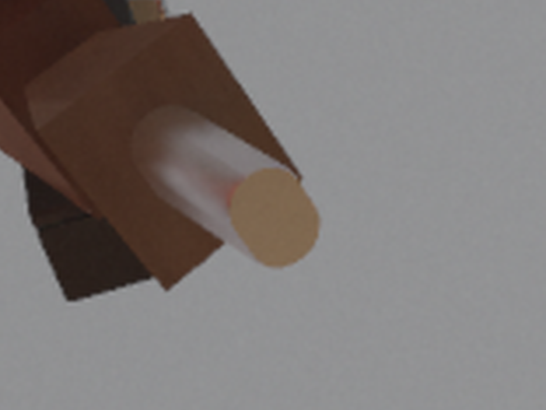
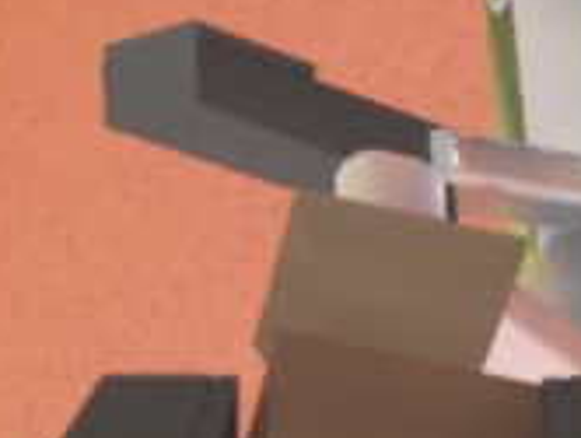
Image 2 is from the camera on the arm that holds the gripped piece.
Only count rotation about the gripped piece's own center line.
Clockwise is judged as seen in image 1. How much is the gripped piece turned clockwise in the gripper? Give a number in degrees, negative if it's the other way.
-14

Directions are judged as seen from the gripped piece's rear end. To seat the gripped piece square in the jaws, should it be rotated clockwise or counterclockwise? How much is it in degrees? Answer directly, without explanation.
14 degrees counterclockwise

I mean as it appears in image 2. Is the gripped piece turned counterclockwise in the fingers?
no
